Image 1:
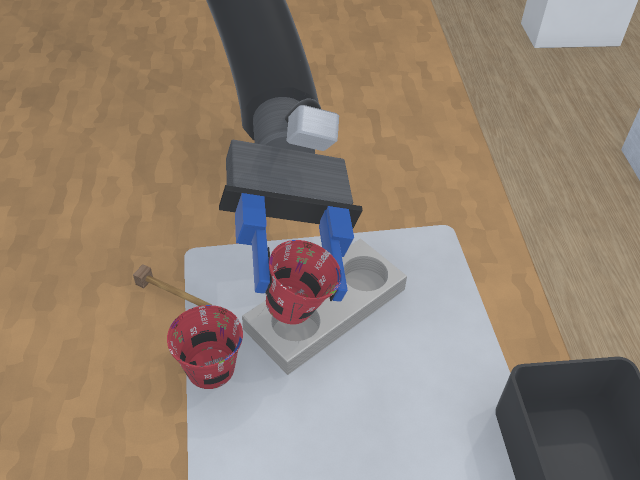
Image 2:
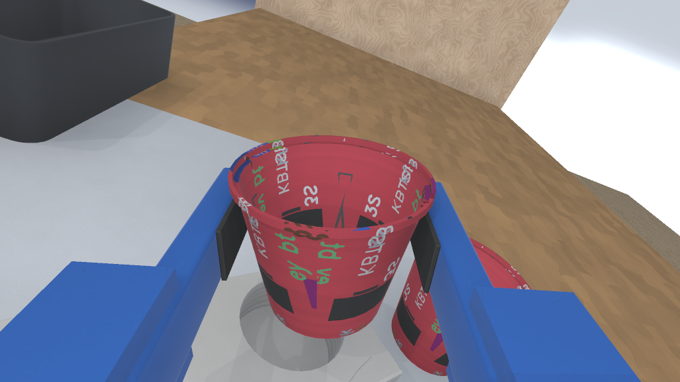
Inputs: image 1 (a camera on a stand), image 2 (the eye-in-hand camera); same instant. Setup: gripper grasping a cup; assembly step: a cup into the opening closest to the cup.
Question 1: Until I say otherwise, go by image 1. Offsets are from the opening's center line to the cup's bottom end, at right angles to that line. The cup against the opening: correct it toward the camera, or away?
toward the camera

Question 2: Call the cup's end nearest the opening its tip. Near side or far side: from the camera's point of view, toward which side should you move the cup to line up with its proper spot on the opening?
Near side

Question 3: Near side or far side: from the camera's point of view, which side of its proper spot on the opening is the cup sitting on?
Far side

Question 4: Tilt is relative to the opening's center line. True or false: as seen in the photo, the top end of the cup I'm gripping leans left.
False

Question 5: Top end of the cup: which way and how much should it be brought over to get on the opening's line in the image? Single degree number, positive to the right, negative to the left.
-17°

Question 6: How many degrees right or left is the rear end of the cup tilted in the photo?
17° right.

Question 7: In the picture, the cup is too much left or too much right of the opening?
Too much left
